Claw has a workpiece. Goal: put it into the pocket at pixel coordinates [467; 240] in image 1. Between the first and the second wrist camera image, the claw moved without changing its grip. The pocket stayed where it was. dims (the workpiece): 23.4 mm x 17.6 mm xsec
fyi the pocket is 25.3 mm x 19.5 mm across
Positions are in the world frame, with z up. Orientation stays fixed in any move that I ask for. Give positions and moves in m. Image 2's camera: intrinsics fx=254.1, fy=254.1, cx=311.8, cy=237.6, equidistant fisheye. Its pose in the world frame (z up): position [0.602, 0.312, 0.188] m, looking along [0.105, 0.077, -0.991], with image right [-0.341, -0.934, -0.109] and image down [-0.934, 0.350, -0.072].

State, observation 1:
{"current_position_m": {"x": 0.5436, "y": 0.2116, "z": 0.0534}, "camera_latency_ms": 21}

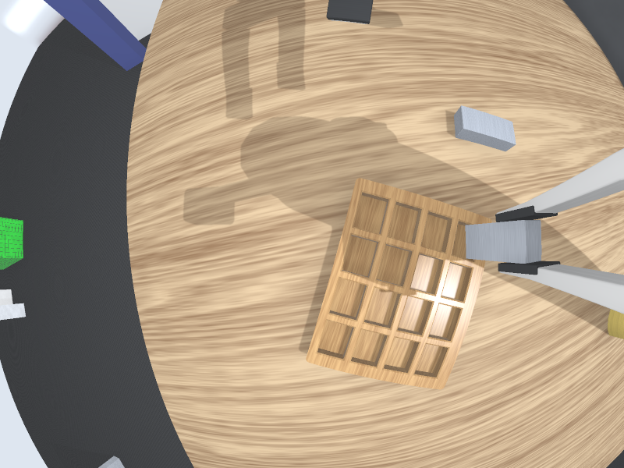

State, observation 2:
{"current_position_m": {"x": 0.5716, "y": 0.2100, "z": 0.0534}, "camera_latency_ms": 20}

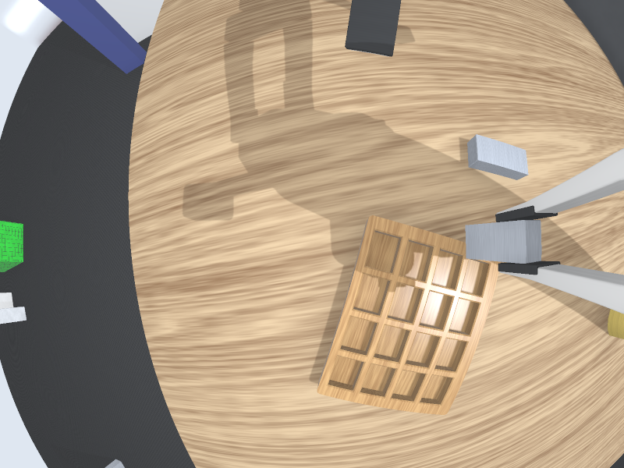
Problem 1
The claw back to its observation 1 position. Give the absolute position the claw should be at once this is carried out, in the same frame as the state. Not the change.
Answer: {"x": 0.5436, "y": 0.2116, "z": 0.0534}
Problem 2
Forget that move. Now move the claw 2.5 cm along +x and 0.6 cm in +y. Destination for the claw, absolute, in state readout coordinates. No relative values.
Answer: {"x": 0.5966, "y": 0.2160, "z": 0.0534}
